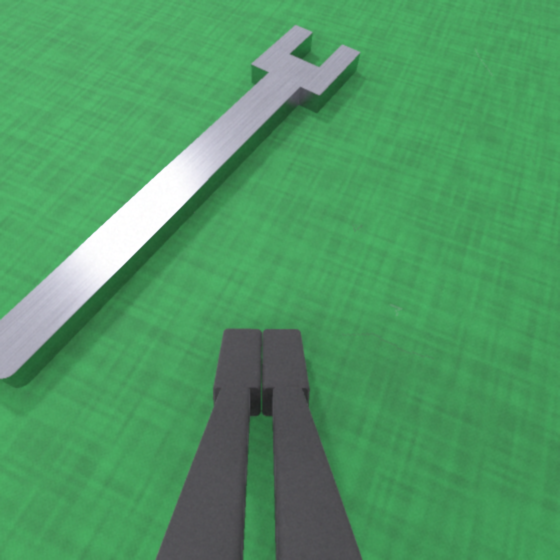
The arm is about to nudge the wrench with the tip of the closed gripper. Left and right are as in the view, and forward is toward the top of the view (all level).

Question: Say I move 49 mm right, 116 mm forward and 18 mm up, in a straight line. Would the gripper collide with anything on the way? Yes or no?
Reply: No

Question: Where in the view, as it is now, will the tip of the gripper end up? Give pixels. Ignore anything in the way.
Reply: (397, 40)
